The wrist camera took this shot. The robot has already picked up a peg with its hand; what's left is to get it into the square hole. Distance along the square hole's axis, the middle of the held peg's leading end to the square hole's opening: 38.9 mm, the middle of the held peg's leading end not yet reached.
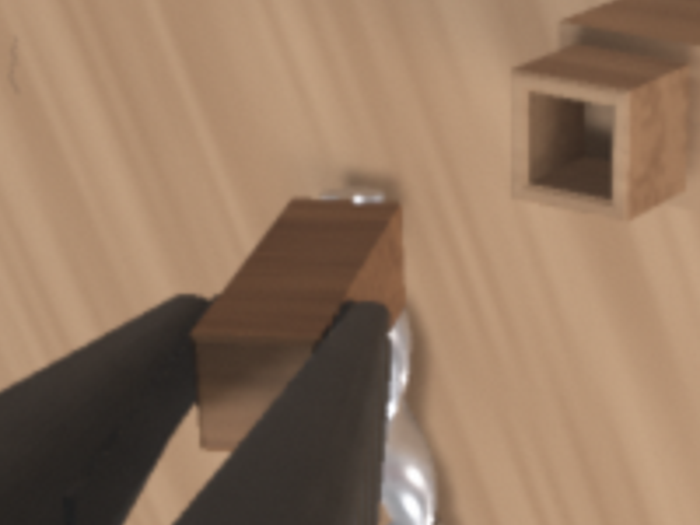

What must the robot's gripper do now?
Swing the peg's rear end 12 deg up in the image and 20 deg away from the camera, pivoting on its tip. Move the peg 2.3 mm away from the camera. Then slide it straight in.

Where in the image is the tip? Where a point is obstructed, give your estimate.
[350, 249]

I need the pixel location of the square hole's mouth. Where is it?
[567, 146]

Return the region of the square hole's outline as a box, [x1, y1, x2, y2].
[525, 91, 611, 201]

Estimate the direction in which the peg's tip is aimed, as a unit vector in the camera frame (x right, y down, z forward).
[-0.01, -0.41, 0.91]
